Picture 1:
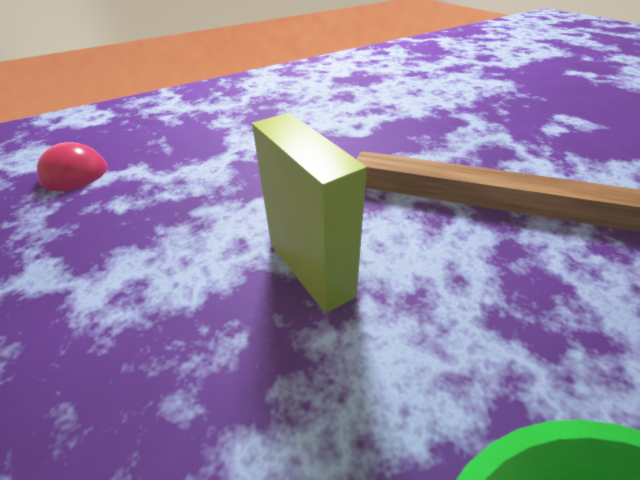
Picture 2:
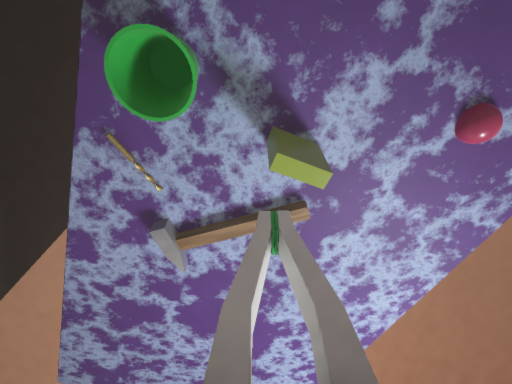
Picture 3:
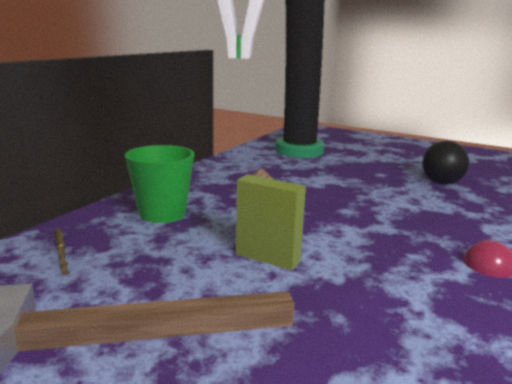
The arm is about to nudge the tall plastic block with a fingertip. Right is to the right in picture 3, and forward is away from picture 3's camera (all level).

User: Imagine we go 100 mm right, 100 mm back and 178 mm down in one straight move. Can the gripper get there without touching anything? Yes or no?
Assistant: Yes
